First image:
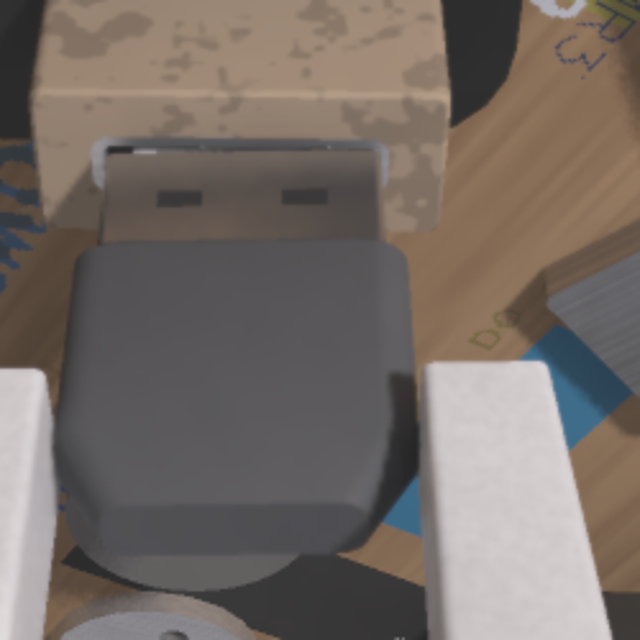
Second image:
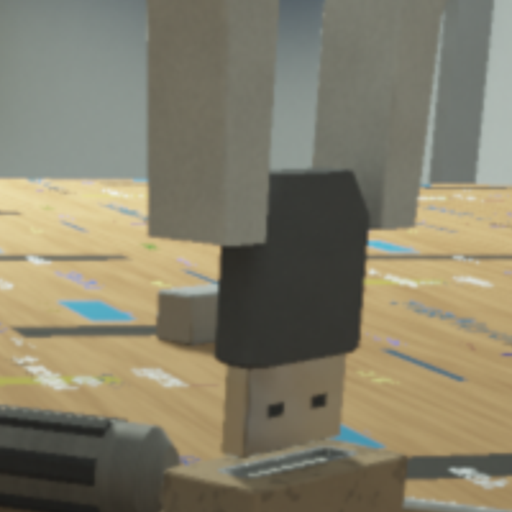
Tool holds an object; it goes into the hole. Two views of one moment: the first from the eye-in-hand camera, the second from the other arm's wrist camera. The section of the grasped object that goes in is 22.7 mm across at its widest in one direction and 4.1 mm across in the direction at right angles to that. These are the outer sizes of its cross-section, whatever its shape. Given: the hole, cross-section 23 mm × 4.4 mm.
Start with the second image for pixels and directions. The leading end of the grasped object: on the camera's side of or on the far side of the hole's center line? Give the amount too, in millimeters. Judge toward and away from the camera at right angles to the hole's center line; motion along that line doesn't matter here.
1.3 mm to the far side
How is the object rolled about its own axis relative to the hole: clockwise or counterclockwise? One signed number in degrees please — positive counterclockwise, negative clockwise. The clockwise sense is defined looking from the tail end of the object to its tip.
2.1
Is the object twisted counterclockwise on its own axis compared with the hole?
Yes
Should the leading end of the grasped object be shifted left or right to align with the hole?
Right
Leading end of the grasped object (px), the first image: (244, 167)
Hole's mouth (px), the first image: (240, 165)
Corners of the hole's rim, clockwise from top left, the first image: (102, 145), (377, 147), (375, 185), (105, 183)
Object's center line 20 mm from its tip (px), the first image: (239, 351)
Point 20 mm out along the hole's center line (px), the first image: (234, 346)
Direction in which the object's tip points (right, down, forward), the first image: [0.00, -0.63, 0.77]
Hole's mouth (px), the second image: (289, 461)
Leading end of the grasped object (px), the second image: (282, 444)
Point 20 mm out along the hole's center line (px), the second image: (299, 312)
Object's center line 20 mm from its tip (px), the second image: (292, 295)
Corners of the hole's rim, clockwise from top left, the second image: (222, 471), (327, 447), (352, 453), (248, 477)
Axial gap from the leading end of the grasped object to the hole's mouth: 2.0 mm
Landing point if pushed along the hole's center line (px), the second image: (281, 459)
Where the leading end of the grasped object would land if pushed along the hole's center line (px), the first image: (244, 151)
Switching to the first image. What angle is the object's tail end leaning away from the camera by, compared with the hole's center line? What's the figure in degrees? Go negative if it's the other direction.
0.0
